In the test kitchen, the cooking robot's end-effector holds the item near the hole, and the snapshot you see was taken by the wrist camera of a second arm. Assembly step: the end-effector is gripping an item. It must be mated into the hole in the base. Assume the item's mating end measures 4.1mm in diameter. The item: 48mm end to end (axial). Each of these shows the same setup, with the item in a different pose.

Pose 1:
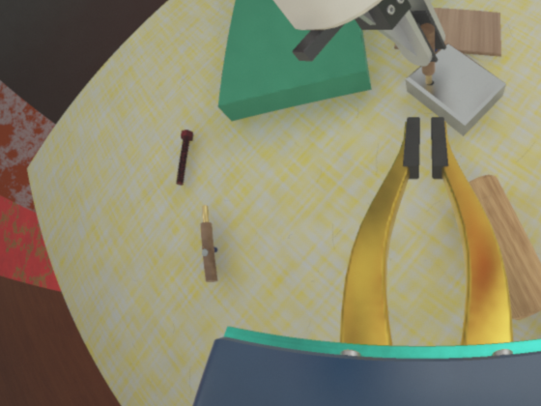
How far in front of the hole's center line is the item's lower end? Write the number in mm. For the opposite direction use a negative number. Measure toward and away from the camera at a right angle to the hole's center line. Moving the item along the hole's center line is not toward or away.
-0.5
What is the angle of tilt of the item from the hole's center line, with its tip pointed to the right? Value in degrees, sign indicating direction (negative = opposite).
0

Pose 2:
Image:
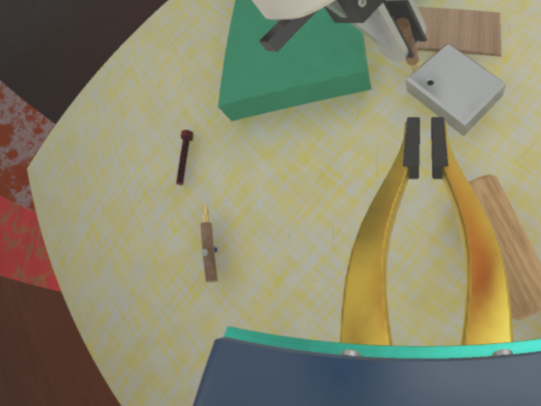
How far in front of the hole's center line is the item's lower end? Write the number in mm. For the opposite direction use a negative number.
-5.0
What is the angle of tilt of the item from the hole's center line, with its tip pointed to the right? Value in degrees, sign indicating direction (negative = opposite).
6

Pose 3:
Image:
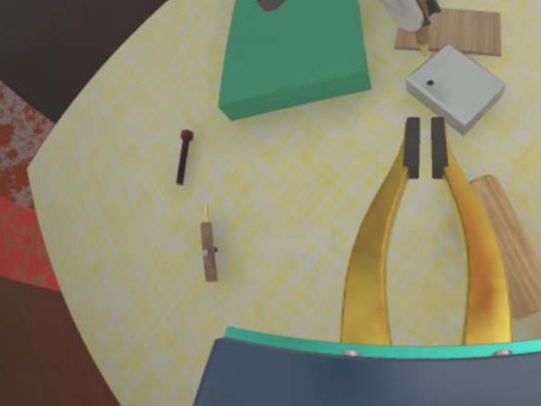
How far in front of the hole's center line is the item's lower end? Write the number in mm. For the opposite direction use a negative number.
0.3
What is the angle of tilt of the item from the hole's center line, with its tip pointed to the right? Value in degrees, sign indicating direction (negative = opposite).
3

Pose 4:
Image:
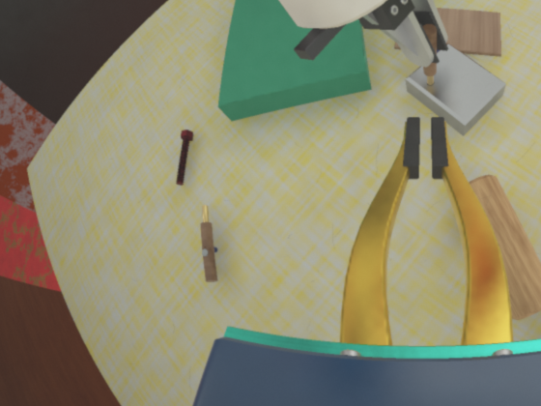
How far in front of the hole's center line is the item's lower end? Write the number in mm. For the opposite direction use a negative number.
0.0
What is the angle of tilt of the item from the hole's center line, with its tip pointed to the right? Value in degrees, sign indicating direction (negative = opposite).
0

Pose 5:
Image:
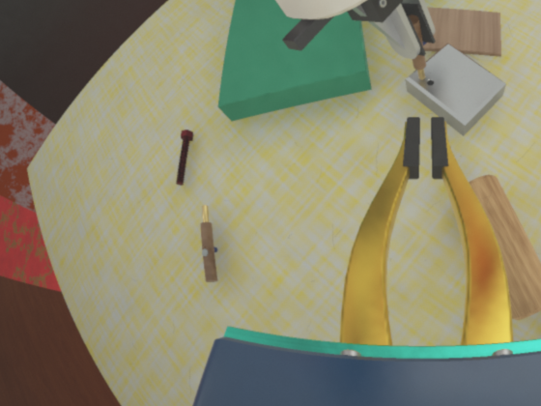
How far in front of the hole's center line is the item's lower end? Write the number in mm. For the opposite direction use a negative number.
-3.2
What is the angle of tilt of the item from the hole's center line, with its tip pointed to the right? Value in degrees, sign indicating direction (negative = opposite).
5

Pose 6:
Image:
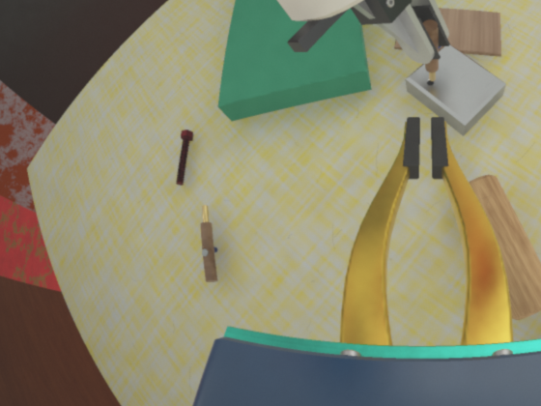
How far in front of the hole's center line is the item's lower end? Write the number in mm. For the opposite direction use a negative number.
0.8
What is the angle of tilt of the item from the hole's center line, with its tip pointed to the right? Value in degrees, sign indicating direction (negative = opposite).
1

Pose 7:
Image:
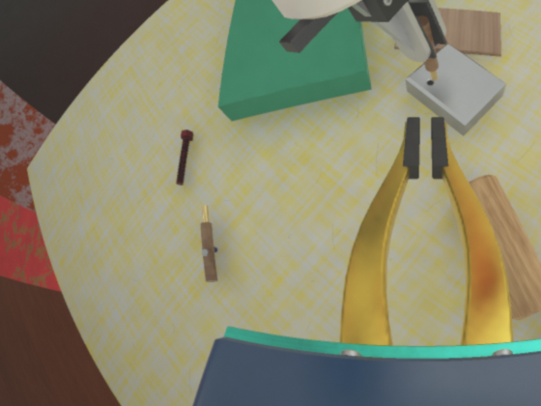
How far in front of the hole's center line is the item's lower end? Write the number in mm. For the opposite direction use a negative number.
4.4
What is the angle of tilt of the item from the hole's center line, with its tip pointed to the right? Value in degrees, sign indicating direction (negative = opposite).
8

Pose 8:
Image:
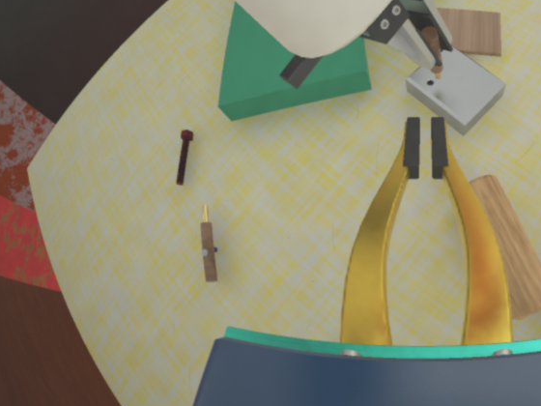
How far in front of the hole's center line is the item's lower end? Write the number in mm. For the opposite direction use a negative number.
2.4
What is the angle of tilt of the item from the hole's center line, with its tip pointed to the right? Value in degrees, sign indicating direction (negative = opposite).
5
